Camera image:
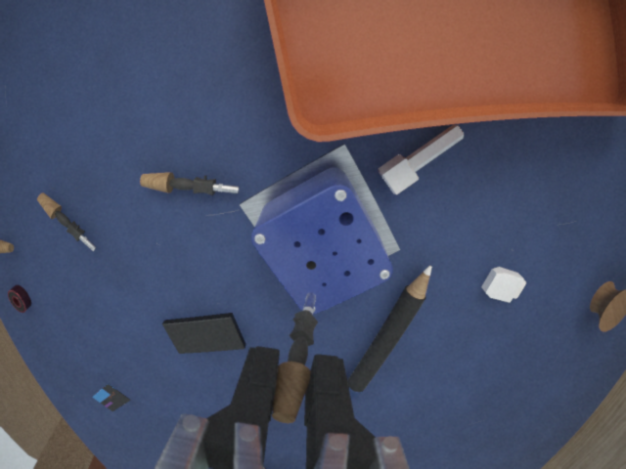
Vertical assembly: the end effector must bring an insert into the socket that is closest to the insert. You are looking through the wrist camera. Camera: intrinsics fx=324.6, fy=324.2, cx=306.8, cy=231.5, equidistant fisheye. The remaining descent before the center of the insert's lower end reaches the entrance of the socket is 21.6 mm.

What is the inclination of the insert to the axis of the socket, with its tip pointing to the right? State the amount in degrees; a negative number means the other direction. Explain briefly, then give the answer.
Tip at [311, 296]
50 mm back along its center line: [290, 388]
If it were straight, that would be at [309, 381]
The difference has a component of 19.5 px to the left
At about 2.95 px/mm, that's 19.5 / 2.95 = 6.6 mm
Its tail end leans asin(6.6 / 50) = 8° that way, so its tip points to the right
Answer: 8
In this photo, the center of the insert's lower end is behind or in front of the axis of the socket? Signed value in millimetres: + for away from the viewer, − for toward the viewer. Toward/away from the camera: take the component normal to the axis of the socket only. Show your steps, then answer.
Tip at [311, 296], socket at [311, 265]
Gap along the axis ≈ 21.6 mm
Pushed straight in, it lands at [311, 271]
Its miss has a component of 6.1 px away from the viewer
Scale that way ≈ 1.68 px/mm
Offset = 6.1 / 1.68 = 3.6 mm
Answer: 3.6
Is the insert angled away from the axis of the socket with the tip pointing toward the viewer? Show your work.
If it were straight, the insert would be seen about 36° from end-on
It's seen about 42° from end-on
Its tail end leans 42 - 36 = 6° away from the viewer, so its tip points toward the viewer
Answer: Yes
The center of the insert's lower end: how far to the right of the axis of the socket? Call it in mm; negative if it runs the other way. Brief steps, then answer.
Tip at [311, 296], socket at [311, 265]
Gap along the axis ≈ 21.6 mm
Pushed straight in, it lands at [311, 271]
Its miss has a component of 0.6 px to the right
Scale that way ≈ 1.96 px/mm
Offset = 0.6 / 1.96 = 0.3 mm
Answer: 0.3
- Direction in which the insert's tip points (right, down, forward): [0.15, -0.49, 0.86]
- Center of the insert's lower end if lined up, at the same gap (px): [310, 289]
